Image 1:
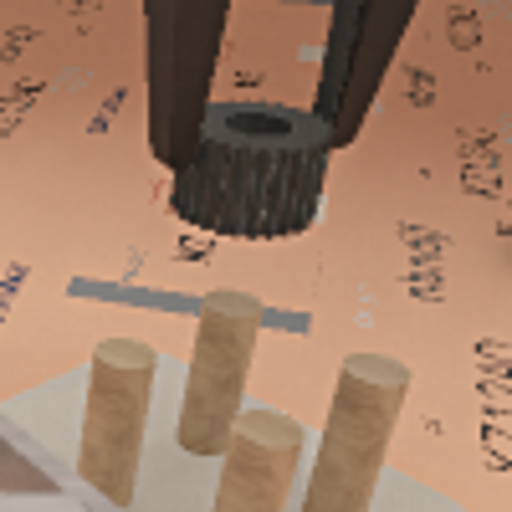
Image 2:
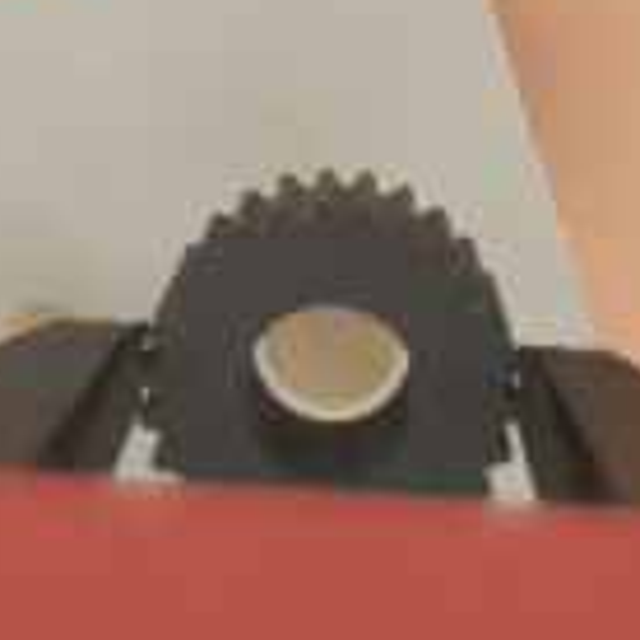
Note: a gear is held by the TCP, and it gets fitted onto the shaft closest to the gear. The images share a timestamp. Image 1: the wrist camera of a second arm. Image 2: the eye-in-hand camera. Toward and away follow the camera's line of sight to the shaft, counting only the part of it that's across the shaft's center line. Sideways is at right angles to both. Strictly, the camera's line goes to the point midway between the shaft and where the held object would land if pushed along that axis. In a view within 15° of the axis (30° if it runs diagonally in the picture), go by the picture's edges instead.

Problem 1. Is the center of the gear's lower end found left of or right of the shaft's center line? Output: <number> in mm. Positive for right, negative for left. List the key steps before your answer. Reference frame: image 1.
Leading end at [240, 210], shaft at [233, 303]
Gap along the axis ≈ 19.0 mm
Pushed straight on, it lands at [222, 295]
Its miss has a component of 11.8 px left
Scale that way ≈ 5.08 px/mm
Offset = 11.8 / 5.08 = 2.3 mm
Final answer: -2.3
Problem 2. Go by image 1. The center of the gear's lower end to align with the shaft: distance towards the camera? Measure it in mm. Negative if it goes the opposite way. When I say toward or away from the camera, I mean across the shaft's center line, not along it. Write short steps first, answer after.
Image 1: leading end at [240, 210], shaft at [233, 303]
Image 2: leading end at [332, 341], shaft at [332, 338]
Let g be the gap along the axis, d the offset away from image 1's camera, and s the offset to the right in image 1
s ≈ -2.3 mm
In image 1 it looks 18.3 mm out along the axis: 0.89 g + 0.45 d = 18.3
In image 2 it looks 0.3 mm out along the axis: 0.21 g - 0.78 d + 0.58 s = 0.3
Solving: g = 19.0 mm, d = 3.0 mm
Final answer: 3.0
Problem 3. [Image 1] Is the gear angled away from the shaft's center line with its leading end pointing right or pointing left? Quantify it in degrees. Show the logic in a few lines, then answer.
Leading end at [240, 210]
10 mm back along its center line: [250, 162]
If it were straight, that would be at [250, 162]
The difference has a component of 0.0 px left
At about 5.41 px/mm, that's 0.0 / 5.41 = 0.0 mm
Its back end leans asin(0.0 / 10) = 0° that way
Final answer: 0°
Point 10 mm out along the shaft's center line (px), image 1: [242, 259]
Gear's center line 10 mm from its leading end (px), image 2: [330, 370]
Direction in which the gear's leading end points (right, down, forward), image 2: [0.05, -0.02, 1.00]
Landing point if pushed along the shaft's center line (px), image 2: [335, 294]
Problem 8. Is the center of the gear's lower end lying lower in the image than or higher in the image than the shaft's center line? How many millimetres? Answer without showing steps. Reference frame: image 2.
3.8 mm higher
